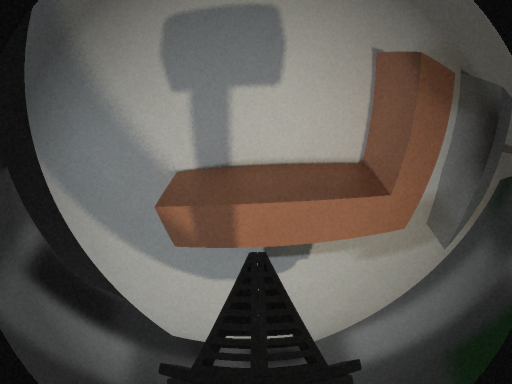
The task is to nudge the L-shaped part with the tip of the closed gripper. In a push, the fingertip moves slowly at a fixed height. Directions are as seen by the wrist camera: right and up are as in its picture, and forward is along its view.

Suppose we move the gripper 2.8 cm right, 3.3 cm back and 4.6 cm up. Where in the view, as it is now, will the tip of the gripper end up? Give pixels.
(324, 181)

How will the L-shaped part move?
It slides along with almost no turn.
